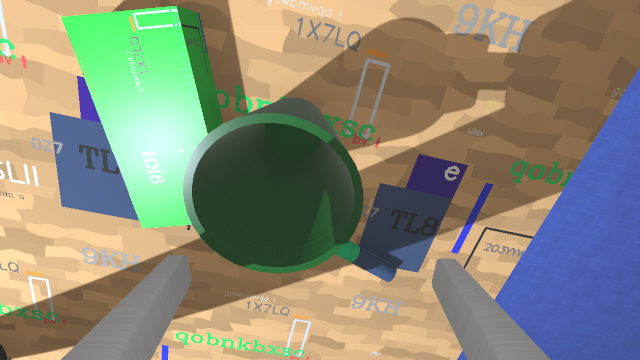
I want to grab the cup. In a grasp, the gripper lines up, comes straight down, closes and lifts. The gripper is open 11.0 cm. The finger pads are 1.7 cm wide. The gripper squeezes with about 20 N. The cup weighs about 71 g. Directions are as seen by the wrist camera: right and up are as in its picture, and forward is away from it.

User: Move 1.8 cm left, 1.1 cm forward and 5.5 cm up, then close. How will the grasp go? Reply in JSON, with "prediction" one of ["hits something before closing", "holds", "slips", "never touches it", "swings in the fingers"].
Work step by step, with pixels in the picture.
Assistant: Open fingertips: [163, 147] and [388, 152]
Their height above the table: 7.9 cm
Way in: clear.
The fingers overlap it by 3.3 cm from their tips.
Width at the pads: 6.9 cm
Once gripped, the pads press on it about 10° from head-on.
Weight: about 71 g
Center of mass: [287, 155], 1.1 cm horizontally from the middle of where it's gripped
The pads can hold that.
Answer: {"prediction": "holds"}
